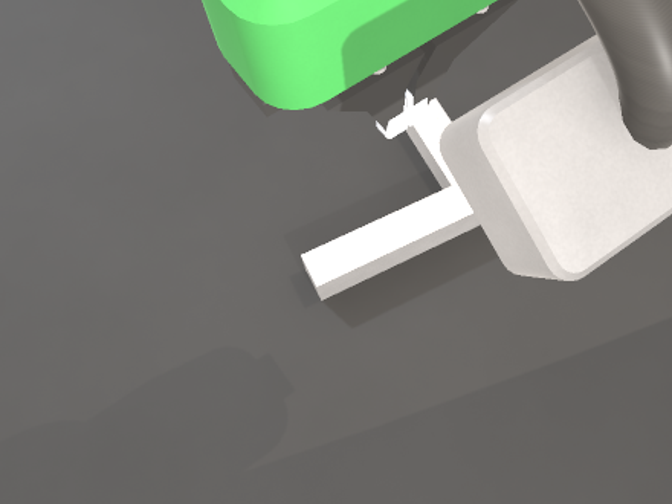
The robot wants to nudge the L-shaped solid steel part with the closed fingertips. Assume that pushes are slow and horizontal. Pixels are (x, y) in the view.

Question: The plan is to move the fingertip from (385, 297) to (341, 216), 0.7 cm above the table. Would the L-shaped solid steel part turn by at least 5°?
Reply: Yes

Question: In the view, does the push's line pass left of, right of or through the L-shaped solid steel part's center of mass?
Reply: Left of it

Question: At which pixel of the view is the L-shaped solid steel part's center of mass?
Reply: (418, 204)
